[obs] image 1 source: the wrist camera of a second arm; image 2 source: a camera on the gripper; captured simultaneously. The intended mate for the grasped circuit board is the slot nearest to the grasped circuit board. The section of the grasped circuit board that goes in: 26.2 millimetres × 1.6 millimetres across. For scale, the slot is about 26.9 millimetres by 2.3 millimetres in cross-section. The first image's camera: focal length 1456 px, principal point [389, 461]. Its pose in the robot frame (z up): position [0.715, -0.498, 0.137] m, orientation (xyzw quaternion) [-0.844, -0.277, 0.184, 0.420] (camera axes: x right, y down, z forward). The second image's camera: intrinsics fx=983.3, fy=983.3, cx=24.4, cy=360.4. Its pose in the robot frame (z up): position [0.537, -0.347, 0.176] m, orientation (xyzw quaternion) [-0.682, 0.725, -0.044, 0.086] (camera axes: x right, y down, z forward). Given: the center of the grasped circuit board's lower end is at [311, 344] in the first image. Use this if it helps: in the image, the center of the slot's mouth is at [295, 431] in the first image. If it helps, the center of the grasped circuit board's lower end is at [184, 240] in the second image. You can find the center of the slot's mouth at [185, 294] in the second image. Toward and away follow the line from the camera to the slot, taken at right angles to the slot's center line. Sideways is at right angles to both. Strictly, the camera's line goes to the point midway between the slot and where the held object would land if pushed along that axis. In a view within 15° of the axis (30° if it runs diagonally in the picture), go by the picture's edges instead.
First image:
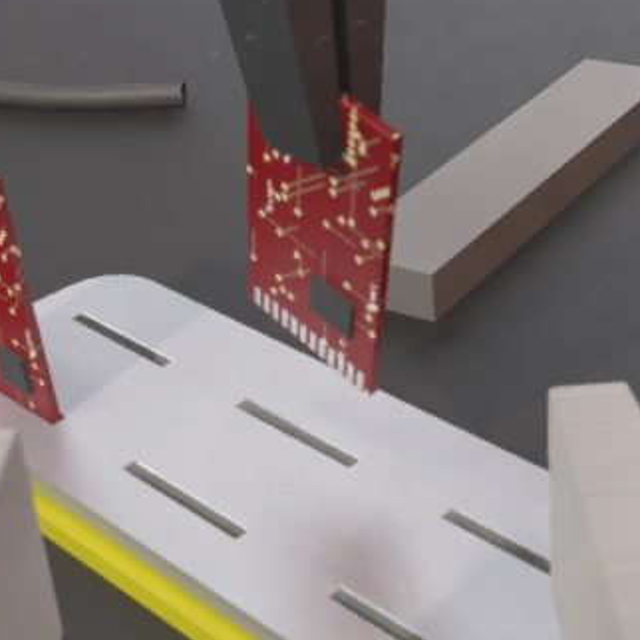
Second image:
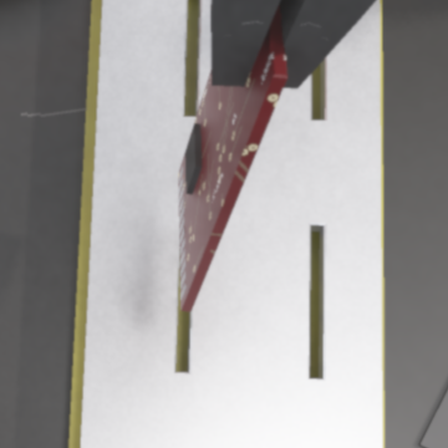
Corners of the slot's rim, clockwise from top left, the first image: [234, 404], [245, 398], [359, 459], [348, 466]
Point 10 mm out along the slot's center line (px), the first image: [287, 377]
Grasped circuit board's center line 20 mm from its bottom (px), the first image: [315, 248]
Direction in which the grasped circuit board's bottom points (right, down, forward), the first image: [-0.07, 0.60, 0.80]
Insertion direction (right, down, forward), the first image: [0.08, 0.81, 0.58]
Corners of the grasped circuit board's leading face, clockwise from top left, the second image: [177, 174], [187, 175], [191, 312], [180, 311]
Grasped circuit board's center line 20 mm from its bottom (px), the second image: [214, 156]
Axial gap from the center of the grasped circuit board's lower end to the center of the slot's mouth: 17 mm
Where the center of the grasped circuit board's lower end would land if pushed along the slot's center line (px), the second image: [175, 269]
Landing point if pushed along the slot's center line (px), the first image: [322, 435]

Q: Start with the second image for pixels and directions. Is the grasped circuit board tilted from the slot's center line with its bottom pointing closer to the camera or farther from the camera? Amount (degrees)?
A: 19.6° closer

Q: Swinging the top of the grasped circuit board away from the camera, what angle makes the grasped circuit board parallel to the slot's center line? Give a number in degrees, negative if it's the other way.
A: -19.6

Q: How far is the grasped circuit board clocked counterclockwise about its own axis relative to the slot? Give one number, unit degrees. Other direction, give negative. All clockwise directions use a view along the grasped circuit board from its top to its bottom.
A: 0.0

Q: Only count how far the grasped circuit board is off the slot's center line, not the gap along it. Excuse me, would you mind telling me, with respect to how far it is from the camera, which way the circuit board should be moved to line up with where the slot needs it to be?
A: Nearer the camera

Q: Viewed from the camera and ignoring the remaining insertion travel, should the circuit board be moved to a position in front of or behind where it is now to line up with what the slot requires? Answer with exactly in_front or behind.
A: in_front

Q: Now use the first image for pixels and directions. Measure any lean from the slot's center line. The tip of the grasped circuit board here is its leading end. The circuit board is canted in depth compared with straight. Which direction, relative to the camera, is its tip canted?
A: Away from the camera

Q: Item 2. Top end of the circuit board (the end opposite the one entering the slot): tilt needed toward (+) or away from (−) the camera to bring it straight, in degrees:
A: -18.6°

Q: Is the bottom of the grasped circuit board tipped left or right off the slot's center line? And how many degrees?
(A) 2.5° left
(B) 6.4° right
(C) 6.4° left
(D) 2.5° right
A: C

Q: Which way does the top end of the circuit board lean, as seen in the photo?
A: Right
